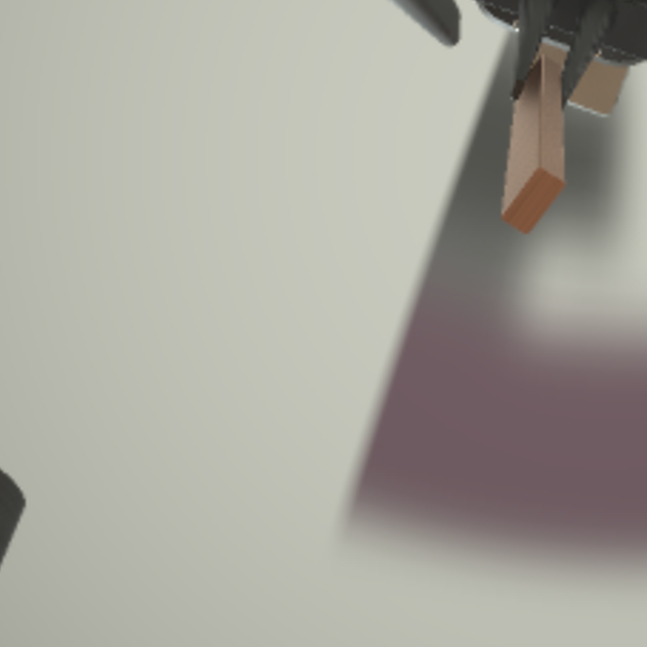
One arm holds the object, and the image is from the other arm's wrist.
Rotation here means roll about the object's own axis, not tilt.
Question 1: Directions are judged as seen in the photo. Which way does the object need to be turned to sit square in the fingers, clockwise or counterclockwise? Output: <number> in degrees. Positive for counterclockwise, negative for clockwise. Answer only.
16
